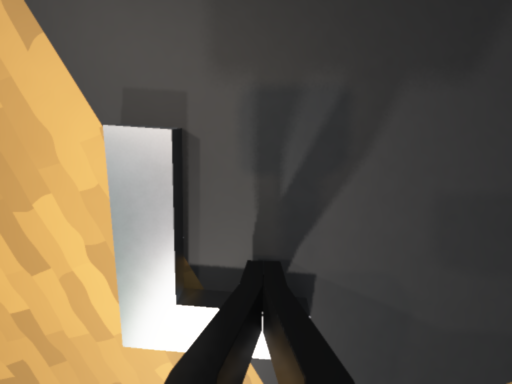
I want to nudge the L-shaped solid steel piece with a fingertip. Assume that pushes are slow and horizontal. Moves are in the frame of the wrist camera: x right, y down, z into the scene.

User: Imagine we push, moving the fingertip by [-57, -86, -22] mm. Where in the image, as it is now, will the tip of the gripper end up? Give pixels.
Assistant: [123, 88]

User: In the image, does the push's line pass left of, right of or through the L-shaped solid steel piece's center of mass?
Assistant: Right of it

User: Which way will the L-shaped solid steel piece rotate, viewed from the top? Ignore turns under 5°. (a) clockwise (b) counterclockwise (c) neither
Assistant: b
